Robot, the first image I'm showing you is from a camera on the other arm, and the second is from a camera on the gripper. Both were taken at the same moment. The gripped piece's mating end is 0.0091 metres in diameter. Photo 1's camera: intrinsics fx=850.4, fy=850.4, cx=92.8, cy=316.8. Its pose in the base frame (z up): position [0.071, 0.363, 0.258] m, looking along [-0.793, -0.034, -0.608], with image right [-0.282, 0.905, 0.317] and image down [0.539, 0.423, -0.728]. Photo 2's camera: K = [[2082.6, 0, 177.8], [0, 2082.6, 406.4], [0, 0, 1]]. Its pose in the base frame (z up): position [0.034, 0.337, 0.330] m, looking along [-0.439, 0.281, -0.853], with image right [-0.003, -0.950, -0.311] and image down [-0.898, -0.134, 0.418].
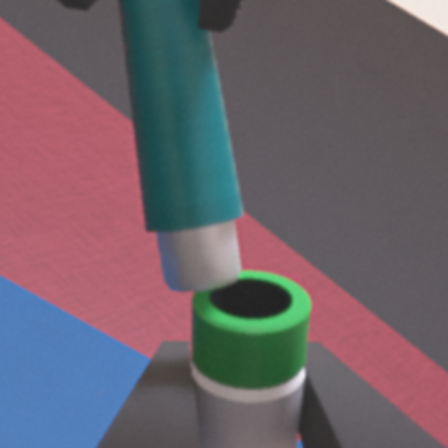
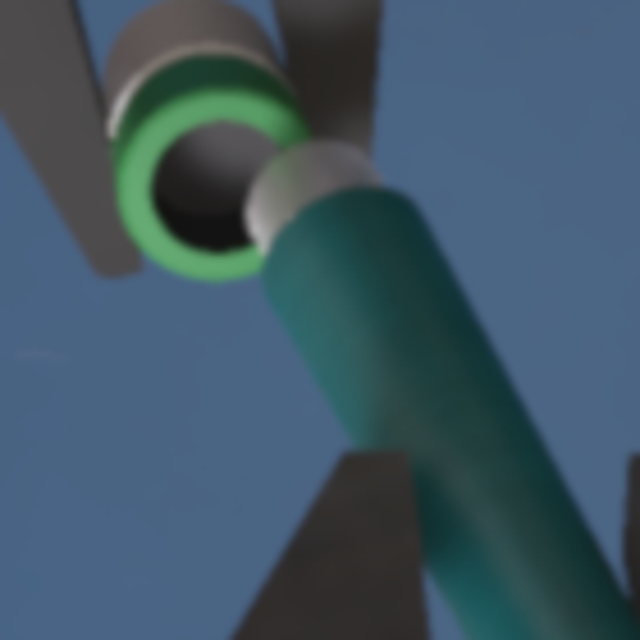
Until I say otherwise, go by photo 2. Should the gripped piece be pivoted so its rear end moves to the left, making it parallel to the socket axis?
Yes
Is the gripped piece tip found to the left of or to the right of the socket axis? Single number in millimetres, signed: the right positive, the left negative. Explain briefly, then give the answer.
Leading end at (307, 190), socket at (221, 188)
Gap along the axis ≈ 1.5 mm
Pushed straight in, it lands at (304, 181)
Its miss has a component of 81.4 px to the right
Scale that way ≈ 15.07 px/mm
Offset = 81.4 / 15.07 = 5.4 mm
Answer: 5.4
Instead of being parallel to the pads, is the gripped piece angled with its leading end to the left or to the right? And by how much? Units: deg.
20 degrees left
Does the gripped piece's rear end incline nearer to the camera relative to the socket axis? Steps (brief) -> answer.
If it were straight, the gripped piece would be seen about 23° from end-on
It's seen about 42° from end-on
Its rear end leans 42 - 23 = 19° further from the camera, so its leading end points nearer to the camera
Answer: No
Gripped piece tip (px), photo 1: (203, 283)
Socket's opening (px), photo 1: (250, 297)
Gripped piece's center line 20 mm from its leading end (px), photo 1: (176, 109)
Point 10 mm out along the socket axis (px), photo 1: (255, 219)
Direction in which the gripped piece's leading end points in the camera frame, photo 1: [0.17, 0.96, 0.22]
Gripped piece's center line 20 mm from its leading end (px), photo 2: (419, 389)
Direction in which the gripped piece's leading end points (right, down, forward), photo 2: [-0.29, -0.66, 0.69]
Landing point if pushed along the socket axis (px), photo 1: (202, 294)
